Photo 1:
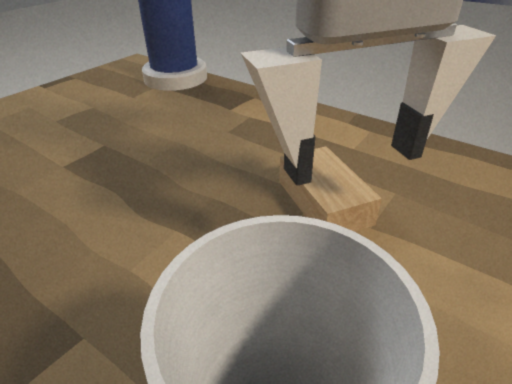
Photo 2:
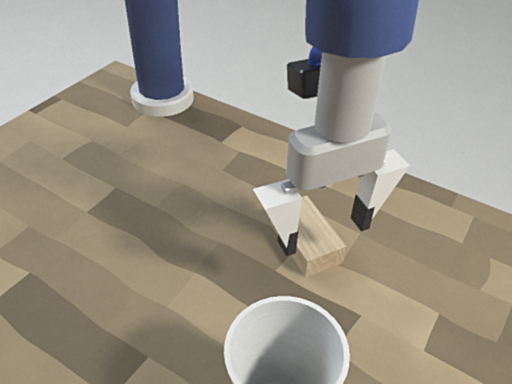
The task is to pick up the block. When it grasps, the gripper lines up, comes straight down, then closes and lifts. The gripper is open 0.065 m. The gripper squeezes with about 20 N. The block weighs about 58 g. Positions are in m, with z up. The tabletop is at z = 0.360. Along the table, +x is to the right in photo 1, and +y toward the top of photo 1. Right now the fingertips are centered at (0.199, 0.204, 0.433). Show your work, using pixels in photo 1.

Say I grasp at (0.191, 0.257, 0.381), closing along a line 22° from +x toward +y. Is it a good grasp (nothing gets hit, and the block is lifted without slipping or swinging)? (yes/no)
Open fingertips: (285, 191) and (356, 172)
Their height above the table: 0.021 m
Way in: clear.
The fingers overlap it by 0.006 m from their tips.
Width at the pads: 0.044 m
Once gripped, the pads press on it head-on.
Weight: about 58 g
Center of mass: (325, 189), 0.001 m horizontally from the middle of where it's gripped
The pads can hold that.
Answer: yes
